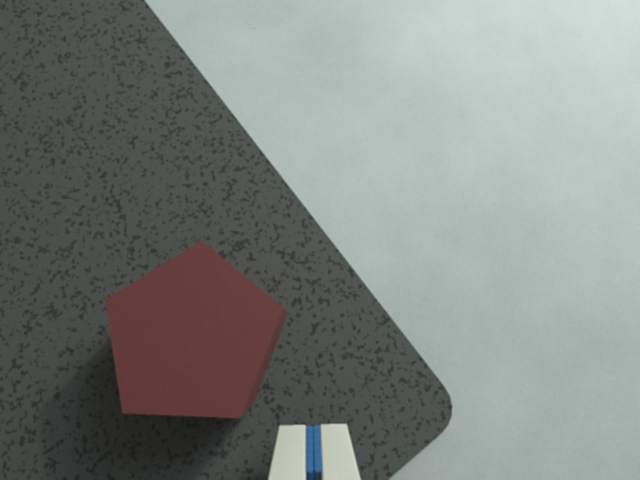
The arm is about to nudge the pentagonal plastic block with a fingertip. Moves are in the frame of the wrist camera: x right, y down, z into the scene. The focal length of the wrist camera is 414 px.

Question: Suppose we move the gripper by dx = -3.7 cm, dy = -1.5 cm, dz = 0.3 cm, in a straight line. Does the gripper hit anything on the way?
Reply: Yes
